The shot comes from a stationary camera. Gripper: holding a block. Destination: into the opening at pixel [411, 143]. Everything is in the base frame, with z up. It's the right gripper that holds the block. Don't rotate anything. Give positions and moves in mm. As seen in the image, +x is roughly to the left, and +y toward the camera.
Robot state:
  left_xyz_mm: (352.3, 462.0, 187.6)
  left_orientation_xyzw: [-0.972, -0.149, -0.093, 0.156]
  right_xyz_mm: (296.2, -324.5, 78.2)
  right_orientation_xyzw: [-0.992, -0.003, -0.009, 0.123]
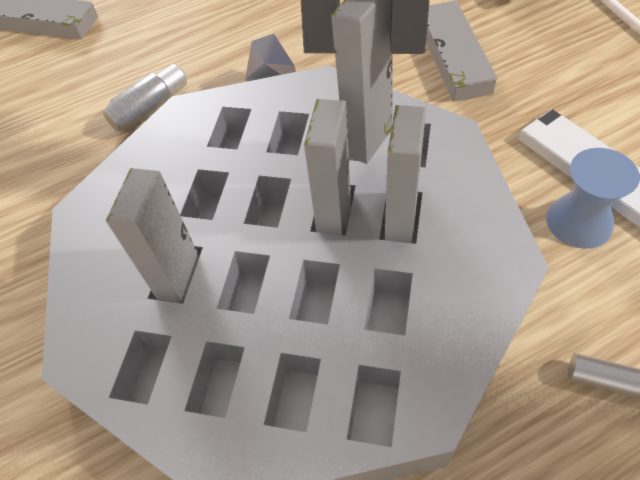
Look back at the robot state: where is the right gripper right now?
(296.2, -324.5, 78.2)

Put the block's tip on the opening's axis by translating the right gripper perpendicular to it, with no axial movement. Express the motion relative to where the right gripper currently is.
(-17.3, -10.4, 0.0)

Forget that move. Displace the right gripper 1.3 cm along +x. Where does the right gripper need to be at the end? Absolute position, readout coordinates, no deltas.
(309.2, -324.5, 78.2)
